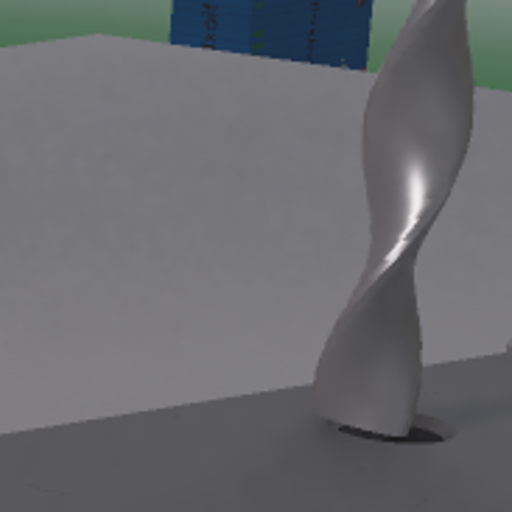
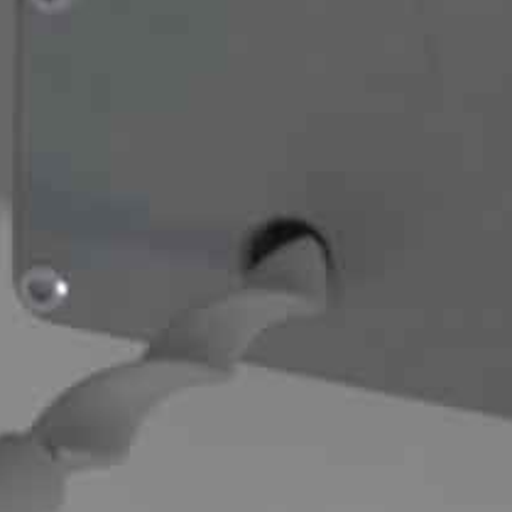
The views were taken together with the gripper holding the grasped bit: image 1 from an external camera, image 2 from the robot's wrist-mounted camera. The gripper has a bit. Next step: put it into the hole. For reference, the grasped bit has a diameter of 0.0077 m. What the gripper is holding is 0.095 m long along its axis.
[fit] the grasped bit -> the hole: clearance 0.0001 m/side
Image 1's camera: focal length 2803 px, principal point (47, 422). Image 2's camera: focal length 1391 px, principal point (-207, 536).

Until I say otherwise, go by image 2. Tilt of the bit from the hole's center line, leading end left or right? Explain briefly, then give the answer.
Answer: Leading end at (310, 272)
50 mm back along its center line: (44, 462)
If it were straight, that would be at (97, 498)
The difference has a component of 59.8 px left
At about 12.19 px/mm, that's 59.8 / 12.19 = 4.9 mm
Its tail end leans asin(4.9 / 50) = 6° that way, so its leading end points right
Answer: right
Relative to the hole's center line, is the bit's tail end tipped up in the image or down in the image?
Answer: up
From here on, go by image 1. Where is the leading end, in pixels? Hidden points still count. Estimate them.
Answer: (359, 423)
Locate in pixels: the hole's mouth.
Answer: (392, 425)
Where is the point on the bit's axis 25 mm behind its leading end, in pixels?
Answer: (425, 84)
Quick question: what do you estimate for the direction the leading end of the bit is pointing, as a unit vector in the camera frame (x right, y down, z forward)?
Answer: [-0.16, 0.96, 0.22]
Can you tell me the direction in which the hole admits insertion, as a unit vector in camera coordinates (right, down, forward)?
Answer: [-0.07, 0.96, 0.26]
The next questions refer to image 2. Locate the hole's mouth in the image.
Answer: (284, 260)
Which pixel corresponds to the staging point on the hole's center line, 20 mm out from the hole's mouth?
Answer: (209, 334)
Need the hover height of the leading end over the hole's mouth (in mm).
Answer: 0.4 mm
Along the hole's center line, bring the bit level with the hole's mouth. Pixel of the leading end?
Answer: (311, 270)
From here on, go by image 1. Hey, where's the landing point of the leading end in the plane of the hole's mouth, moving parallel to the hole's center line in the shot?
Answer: (359, 428)
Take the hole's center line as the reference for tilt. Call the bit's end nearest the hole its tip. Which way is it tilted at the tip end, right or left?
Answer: left
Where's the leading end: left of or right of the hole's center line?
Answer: left
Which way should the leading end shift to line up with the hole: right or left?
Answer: right
